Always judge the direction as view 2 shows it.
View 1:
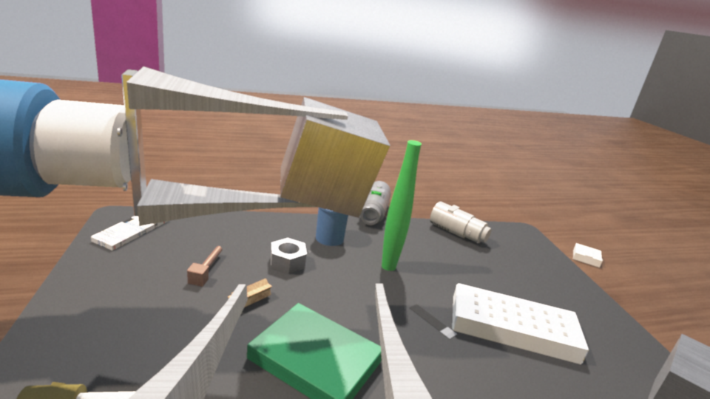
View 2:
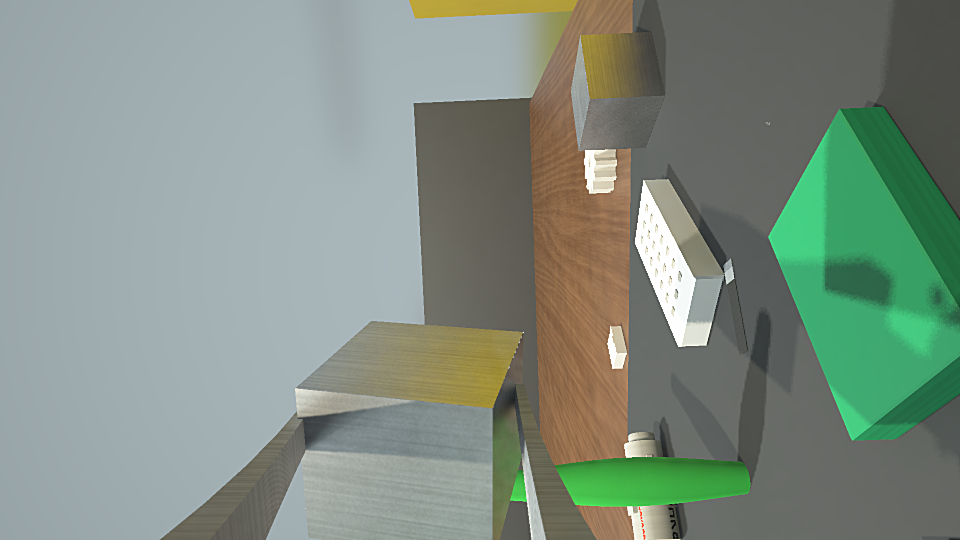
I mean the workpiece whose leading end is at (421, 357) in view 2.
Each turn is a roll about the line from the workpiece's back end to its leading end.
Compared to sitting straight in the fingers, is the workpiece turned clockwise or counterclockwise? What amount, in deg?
Clockwise, 12.5 degrees
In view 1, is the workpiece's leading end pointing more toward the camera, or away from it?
Toward
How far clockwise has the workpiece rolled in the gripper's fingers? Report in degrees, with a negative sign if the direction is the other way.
12.5
